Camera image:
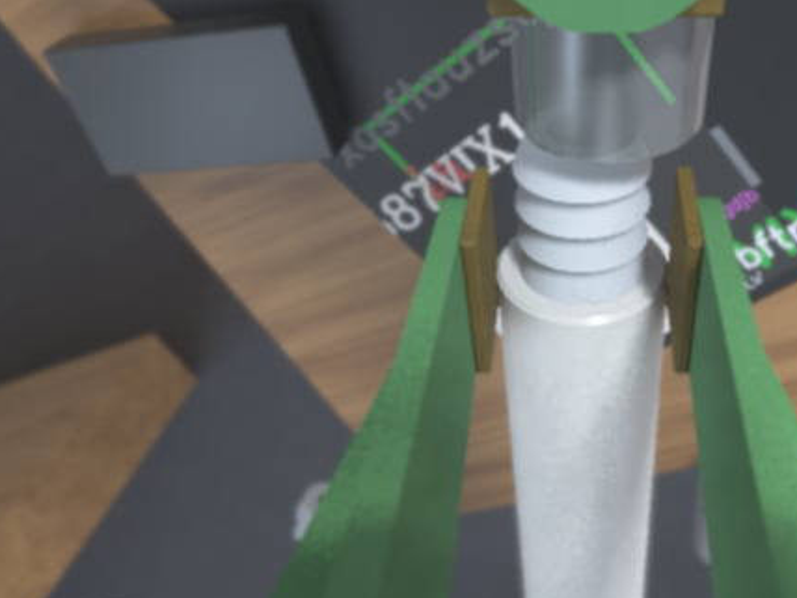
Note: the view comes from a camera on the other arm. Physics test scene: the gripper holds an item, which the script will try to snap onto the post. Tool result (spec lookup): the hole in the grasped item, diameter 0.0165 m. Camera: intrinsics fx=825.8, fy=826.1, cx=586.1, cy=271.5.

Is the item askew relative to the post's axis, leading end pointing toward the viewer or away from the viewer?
Away
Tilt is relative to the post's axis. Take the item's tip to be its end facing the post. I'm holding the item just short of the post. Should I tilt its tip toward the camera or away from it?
Toward the camera.
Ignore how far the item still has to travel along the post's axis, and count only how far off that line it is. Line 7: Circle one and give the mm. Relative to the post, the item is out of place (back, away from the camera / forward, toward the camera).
Forward, toward the camera, 1.0 mm
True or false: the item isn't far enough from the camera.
True
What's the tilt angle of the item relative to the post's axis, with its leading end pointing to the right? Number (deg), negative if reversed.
0
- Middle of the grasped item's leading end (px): (609, 111)
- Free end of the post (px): (582, 128)
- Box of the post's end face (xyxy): [526, 102, 638, 157]
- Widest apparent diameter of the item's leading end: 187 px
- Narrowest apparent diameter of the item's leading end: 96 px
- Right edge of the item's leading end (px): (702, 112)
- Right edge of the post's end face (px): (638, 128)
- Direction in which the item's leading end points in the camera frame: [0.00, 0.75, 0.66]
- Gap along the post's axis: 2.6 mm
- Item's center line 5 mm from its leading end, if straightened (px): (610, 69)
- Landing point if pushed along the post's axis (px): (608, 133)
